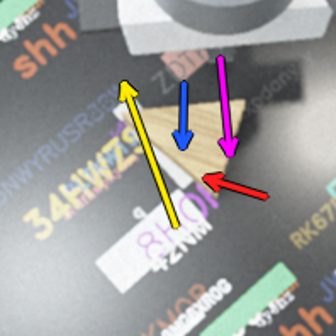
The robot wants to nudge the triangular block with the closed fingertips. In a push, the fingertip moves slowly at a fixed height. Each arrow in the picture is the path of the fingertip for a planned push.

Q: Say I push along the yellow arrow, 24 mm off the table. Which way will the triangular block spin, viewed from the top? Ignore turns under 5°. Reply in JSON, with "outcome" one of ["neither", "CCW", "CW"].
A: {"outcome": "CW"}
